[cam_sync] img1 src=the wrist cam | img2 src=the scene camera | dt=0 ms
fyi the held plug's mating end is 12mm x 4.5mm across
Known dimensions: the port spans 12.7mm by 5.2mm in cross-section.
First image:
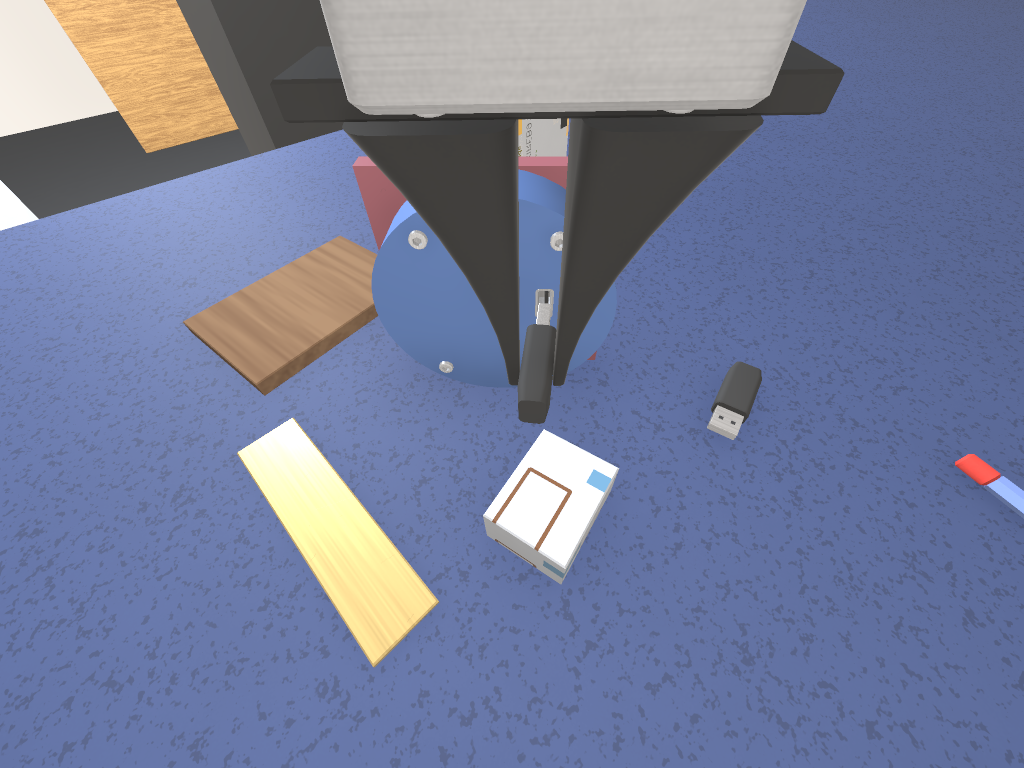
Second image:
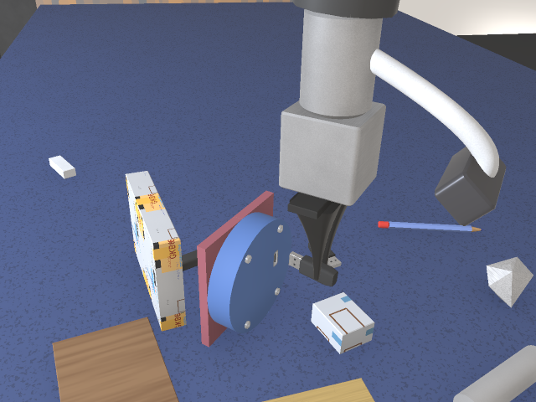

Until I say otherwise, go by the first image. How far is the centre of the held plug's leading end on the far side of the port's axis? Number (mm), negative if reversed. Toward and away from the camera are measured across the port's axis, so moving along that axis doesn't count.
-6.3
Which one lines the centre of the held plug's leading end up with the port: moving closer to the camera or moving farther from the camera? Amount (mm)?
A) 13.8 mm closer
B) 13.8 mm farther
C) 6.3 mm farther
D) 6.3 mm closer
C
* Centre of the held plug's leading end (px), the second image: (290,258)
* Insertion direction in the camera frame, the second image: [-0.86, -0.28, 0.43]
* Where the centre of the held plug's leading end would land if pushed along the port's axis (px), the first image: (544,291)
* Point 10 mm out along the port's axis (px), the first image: (544,320)
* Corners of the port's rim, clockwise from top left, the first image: (538,290), (551,291), (549,315), (537,315)
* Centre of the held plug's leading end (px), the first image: (544,315)
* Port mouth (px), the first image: (544,303)
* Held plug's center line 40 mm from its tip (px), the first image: (533,404)
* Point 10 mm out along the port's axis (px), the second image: (285,262)
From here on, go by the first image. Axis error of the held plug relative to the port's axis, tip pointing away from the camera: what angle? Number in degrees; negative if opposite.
-2
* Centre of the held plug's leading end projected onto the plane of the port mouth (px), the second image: (275,252)
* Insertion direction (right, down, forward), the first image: [0.05, -0.78, 0.63]
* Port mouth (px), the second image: (275,258)
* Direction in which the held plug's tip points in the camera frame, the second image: [-0.81, -0.34, 0.47]
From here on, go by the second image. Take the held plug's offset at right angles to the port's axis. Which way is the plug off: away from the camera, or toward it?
toward
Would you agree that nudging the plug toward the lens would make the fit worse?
Yes
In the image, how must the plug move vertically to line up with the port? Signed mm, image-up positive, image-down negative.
-4.7 mm
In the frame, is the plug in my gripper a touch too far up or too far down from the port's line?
up
